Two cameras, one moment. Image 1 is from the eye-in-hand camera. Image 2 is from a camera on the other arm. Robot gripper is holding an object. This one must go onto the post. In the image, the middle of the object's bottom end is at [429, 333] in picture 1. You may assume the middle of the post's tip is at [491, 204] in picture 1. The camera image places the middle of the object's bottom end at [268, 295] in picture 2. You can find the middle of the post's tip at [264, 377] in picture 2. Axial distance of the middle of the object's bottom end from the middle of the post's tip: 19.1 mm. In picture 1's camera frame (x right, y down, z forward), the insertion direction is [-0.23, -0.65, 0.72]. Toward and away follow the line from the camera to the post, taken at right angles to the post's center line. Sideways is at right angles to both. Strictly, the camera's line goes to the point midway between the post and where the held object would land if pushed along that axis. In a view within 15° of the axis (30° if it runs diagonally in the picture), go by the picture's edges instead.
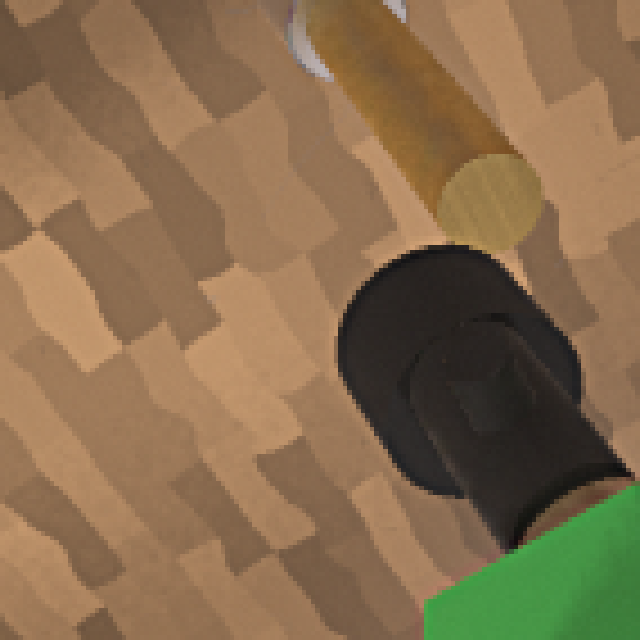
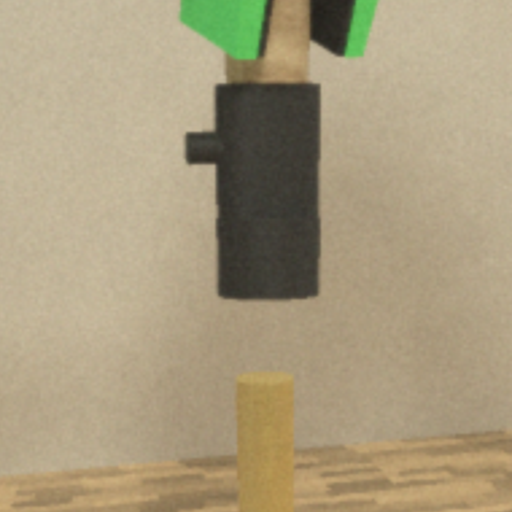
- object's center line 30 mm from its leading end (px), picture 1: [556, 502]
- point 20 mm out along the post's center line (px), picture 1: [557, 290]
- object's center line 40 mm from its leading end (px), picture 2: [267, 71]
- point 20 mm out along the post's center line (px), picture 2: [263, 280]
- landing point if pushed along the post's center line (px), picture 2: [269, 392]
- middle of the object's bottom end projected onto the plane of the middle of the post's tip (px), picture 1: [377, 247]
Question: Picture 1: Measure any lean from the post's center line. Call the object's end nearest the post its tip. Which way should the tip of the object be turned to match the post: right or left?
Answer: Right
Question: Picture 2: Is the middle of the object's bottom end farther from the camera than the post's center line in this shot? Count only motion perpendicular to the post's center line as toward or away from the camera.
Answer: no
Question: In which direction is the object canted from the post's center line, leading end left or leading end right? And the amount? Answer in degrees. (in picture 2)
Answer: 0 degrees
